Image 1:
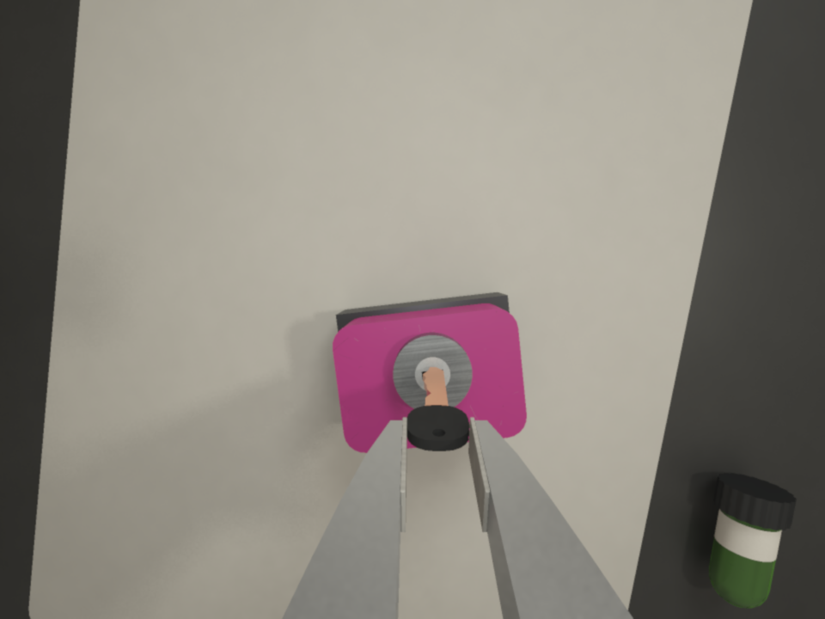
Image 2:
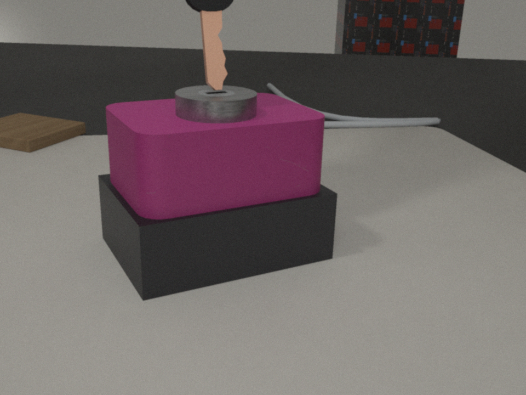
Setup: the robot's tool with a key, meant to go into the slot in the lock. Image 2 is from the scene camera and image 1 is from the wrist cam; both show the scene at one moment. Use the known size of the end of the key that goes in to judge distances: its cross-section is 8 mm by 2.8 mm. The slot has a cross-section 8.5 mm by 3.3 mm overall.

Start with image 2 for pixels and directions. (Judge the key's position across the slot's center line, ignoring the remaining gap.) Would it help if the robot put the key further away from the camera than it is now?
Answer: Yes

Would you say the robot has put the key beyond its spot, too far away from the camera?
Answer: No

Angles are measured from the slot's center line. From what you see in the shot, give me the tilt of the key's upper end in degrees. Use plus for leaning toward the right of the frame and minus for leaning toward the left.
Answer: -5°

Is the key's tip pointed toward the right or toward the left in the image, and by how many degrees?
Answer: Toward the right, 5°

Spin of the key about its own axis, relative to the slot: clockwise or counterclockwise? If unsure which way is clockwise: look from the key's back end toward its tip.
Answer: Clockwise

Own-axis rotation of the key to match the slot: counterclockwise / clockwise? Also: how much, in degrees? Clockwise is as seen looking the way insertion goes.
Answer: Counterclockwise, 7°

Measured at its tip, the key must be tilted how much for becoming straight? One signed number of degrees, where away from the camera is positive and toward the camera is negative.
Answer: +14°

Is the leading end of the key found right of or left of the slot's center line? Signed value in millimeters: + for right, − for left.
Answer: 0.6
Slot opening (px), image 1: (432, 374)
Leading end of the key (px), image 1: (432, 370)
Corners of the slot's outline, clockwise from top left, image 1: (421, 371), (442, 369), (443, 377), (422, 379)
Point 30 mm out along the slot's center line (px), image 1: (435, 394)
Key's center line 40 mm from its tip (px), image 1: (437, 429)
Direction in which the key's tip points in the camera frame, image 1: [0.00, -0.34, 0.94]
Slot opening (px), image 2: (216, 92)
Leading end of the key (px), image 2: (217, 90)
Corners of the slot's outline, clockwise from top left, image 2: (204, 92), (224, 91), (228, 92), (207, 94)
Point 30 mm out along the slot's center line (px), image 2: (216, 11)
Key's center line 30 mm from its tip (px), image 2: (210, 8)
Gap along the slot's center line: 1.4 mm
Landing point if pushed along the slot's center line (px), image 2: (217, 93)
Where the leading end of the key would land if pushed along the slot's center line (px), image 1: (432, 369)
